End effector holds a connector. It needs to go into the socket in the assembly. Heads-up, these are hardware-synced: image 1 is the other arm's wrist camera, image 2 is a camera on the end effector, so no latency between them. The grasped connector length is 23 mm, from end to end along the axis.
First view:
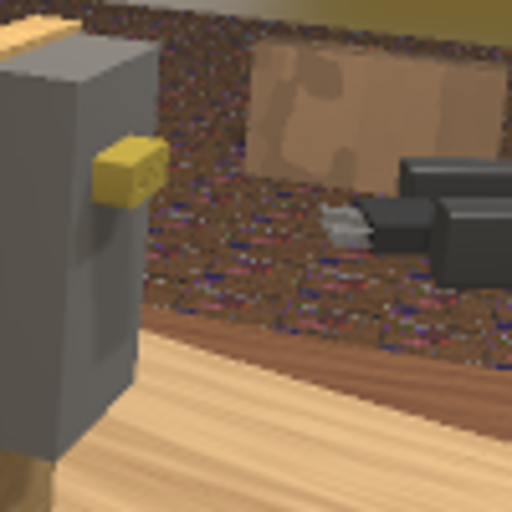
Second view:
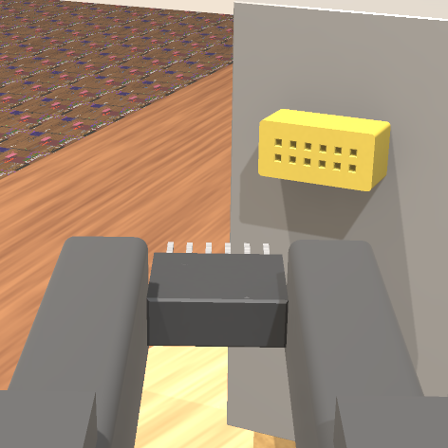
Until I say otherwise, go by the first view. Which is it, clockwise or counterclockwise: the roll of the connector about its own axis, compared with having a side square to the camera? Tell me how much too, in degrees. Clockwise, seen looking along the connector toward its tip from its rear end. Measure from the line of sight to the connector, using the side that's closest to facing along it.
Hard to tell from this view: somewhere between 9 degrees counterclockwise and 43 degrees counterclockwise. I'd look again from closer, or from another side.
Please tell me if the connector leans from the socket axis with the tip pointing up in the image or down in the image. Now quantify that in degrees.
Down, 8 degrees
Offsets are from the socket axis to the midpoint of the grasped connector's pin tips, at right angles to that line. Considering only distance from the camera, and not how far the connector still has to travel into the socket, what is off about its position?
It is too far from the camera
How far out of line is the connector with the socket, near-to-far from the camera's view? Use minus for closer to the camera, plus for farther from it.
+1.1 mm
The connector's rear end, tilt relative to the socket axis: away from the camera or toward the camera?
Away
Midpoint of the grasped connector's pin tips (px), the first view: (326, 226)
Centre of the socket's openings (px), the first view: (150, 174)
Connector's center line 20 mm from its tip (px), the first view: (426, 227)
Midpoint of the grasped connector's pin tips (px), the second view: (218, 254)
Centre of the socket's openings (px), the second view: (314, 155)
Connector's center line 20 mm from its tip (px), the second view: (217, 314)
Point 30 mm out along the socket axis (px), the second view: (239, 211)
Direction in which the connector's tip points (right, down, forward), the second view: [0.00, -0.43, 0.90]
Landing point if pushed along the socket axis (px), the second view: (312, 180)
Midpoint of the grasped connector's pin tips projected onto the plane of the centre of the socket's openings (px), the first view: (148, 195)
